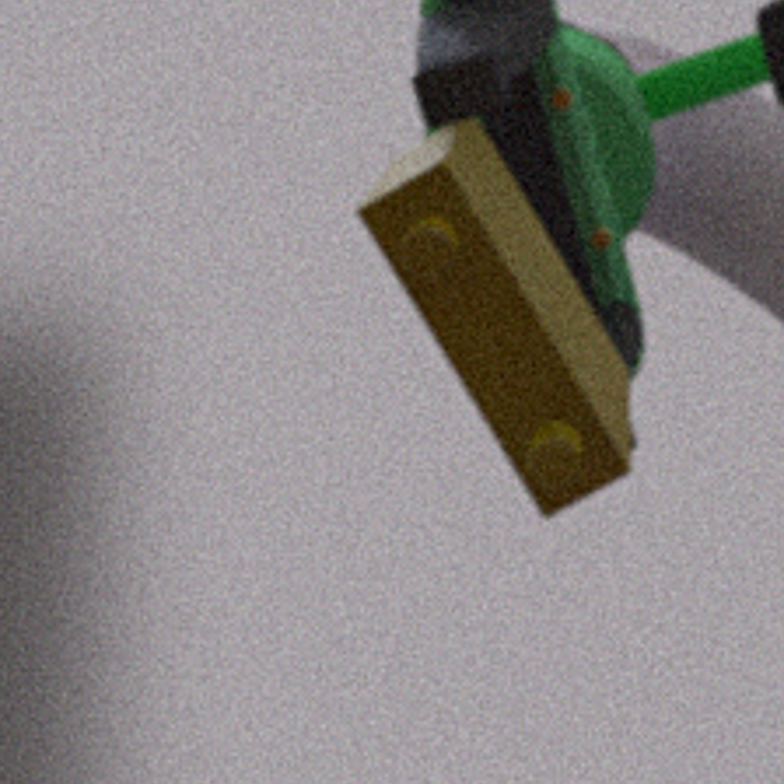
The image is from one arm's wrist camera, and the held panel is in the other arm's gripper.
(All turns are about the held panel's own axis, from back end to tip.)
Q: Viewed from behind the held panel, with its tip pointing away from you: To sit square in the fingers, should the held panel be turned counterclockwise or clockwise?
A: counterclockwise
